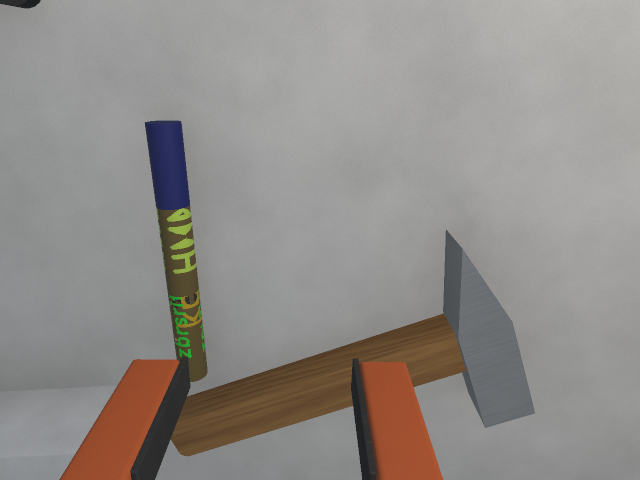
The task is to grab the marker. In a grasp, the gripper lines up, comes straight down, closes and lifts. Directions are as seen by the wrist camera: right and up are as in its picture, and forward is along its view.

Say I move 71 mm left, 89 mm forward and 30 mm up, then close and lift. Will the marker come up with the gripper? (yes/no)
no

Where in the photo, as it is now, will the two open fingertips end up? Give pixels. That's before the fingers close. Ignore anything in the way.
(97, 254) and (192, 255)
